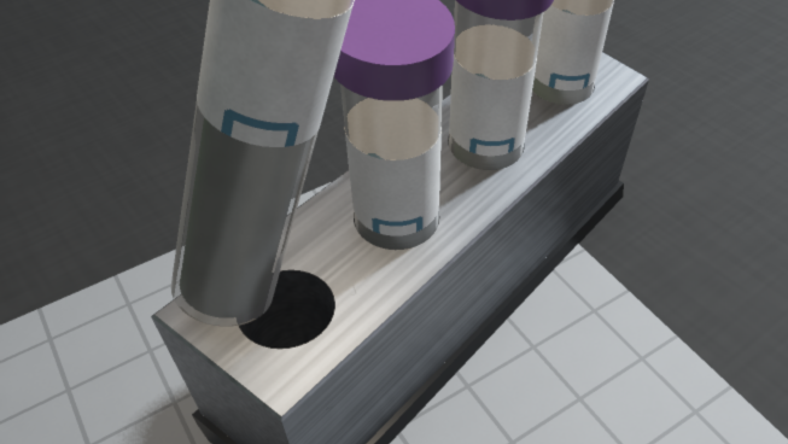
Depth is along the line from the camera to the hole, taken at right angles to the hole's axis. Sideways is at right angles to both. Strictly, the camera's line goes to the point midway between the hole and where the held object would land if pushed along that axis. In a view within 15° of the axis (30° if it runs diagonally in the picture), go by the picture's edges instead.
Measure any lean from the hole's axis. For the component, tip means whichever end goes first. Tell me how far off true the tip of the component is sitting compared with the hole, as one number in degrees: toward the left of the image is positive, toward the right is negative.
18°
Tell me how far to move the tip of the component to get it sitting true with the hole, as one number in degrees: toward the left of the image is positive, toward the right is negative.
-18°
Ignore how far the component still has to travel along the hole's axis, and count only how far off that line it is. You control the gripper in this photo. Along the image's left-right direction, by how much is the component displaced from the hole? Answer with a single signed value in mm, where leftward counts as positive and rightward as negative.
+10.2 mm
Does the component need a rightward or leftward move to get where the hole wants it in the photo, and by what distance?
Rightward, 10.2 mm
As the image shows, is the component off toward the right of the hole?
No
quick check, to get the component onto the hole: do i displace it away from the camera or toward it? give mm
toward the camera, 5.9 mm
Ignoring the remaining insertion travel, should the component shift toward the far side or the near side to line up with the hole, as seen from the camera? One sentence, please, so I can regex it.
It should shift toward the near side.
